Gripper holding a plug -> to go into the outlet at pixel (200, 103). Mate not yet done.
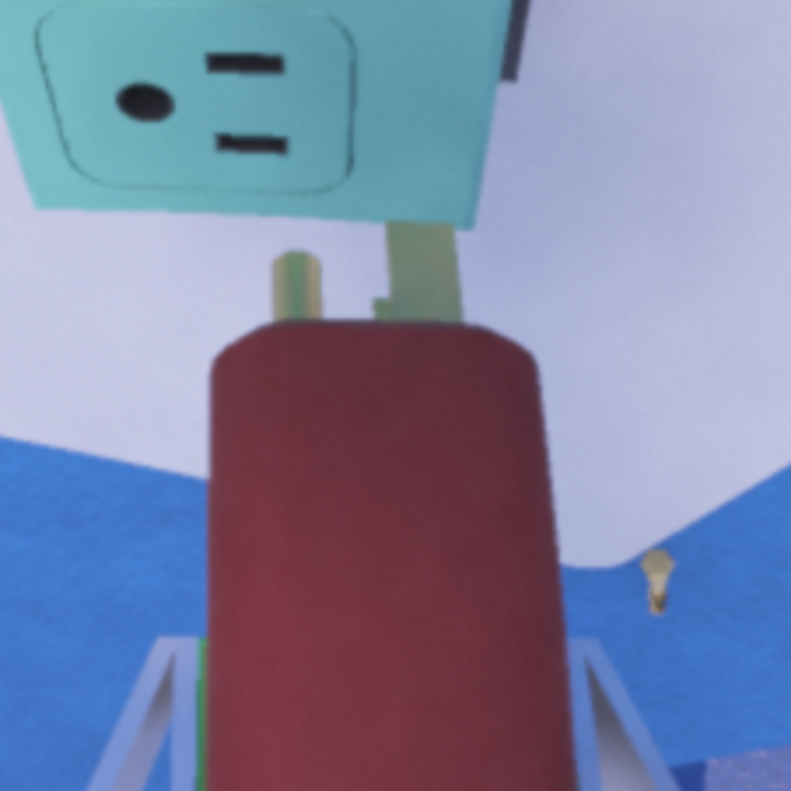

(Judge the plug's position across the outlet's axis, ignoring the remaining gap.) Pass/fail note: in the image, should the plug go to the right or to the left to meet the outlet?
To the left
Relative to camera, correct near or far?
Far
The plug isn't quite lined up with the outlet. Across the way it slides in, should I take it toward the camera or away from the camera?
away
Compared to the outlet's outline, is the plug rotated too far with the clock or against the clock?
with
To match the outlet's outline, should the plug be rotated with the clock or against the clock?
against
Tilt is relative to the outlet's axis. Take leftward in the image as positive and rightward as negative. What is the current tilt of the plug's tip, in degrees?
6.1°
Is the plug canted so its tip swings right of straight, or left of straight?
Left
